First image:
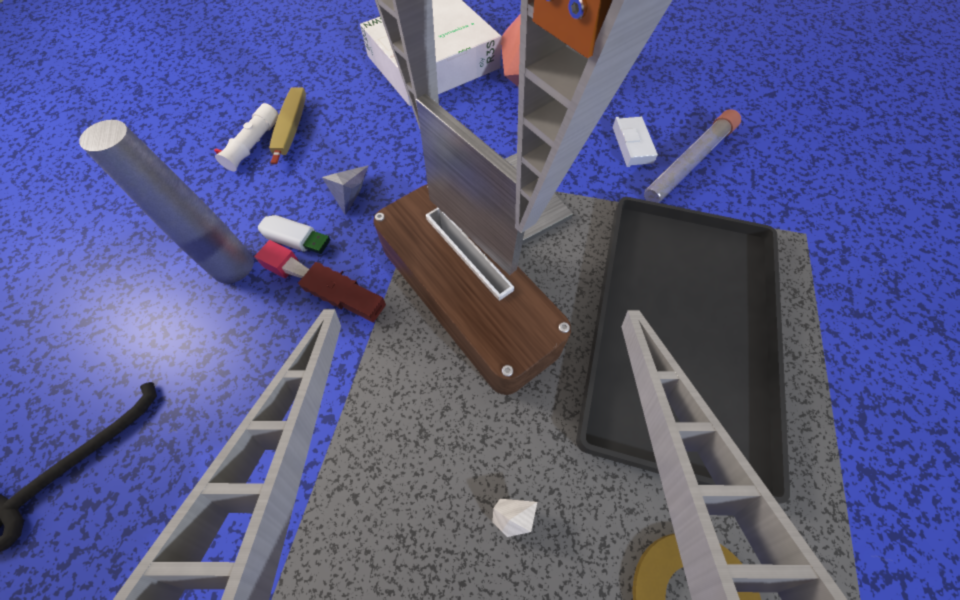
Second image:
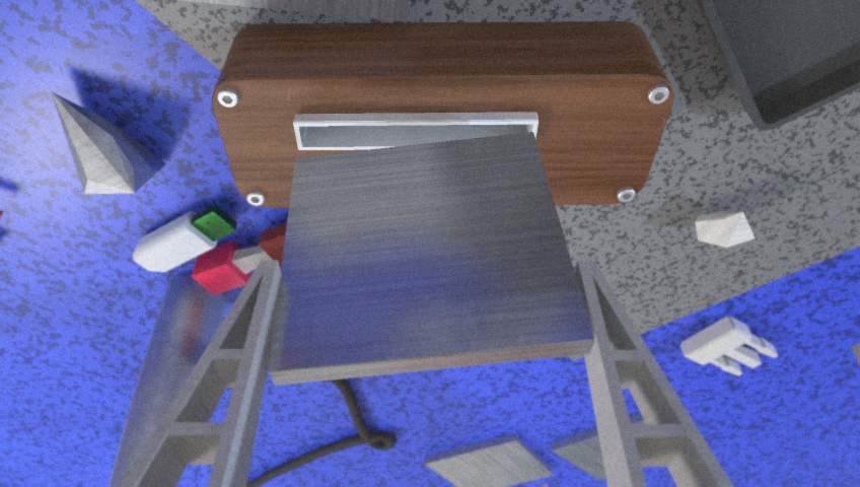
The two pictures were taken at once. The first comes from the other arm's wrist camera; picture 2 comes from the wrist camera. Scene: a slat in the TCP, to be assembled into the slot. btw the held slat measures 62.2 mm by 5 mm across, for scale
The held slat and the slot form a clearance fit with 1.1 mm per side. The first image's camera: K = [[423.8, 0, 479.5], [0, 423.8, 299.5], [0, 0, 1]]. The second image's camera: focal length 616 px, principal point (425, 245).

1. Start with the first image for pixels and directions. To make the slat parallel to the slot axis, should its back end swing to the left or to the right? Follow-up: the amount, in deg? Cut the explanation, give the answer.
1.5° left
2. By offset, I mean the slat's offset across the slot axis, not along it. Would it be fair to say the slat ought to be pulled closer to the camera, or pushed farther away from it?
pulled
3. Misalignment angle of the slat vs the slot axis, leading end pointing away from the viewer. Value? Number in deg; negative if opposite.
2.3
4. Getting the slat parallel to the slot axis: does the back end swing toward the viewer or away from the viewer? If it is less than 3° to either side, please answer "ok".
ok
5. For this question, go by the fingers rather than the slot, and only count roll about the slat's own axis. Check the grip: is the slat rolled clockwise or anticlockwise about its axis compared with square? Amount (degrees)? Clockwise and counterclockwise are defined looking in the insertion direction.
4.9° anticlockwise
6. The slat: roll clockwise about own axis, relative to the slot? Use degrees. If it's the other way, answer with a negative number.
-4.9
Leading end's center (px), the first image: (471, 233)
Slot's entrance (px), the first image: (467, 249)
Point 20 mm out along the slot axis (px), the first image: (466, 226)
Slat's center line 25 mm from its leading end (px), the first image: (471, 203)
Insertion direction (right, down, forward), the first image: [0.01, 0.46, 0.89]
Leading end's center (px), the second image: (414, 151)
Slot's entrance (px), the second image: (416, 135)
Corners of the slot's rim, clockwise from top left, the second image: (298, 126), (533, 124), (530, 145), (302, 147)
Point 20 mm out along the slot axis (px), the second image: (416, 183)
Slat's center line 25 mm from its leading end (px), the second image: (420, 218)
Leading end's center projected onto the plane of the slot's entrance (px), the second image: (414, 126)
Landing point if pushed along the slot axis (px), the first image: (472, 245)
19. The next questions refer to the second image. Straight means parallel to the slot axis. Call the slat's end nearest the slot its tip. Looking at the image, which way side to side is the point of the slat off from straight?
Left
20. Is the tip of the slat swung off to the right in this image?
No.
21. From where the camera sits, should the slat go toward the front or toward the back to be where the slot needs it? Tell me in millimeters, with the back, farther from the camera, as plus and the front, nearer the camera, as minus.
+3.2 mm
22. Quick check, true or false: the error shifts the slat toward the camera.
True
